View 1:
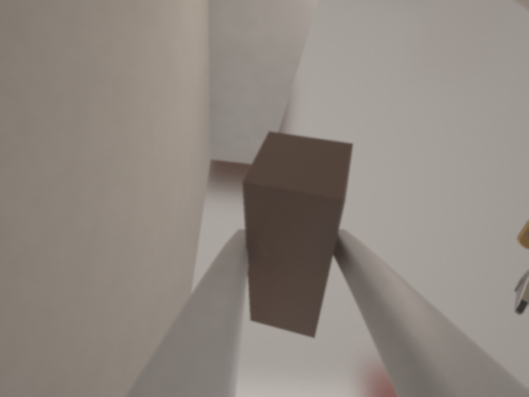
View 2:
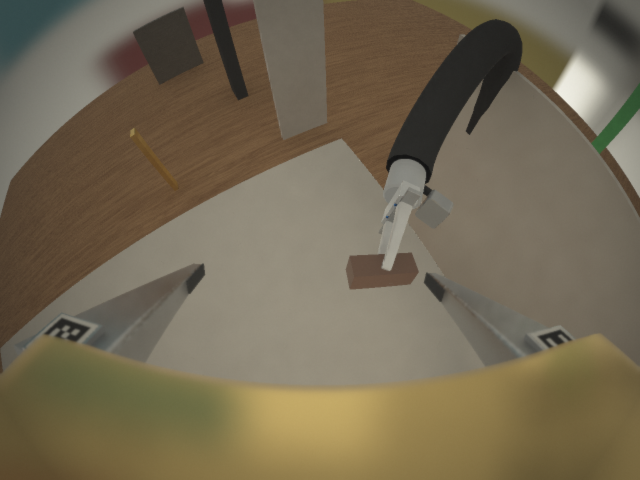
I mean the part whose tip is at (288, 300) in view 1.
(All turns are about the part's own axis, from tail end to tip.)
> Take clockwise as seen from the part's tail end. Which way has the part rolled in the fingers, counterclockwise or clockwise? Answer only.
Clockwise
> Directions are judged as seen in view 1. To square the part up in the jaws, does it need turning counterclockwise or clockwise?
Counterclockwise
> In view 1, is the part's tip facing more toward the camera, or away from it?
Away
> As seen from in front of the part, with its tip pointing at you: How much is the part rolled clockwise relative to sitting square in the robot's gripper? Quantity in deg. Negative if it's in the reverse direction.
-16
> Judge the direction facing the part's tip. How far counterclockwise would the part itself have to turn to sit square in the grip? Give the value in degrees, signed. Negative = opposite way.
-16
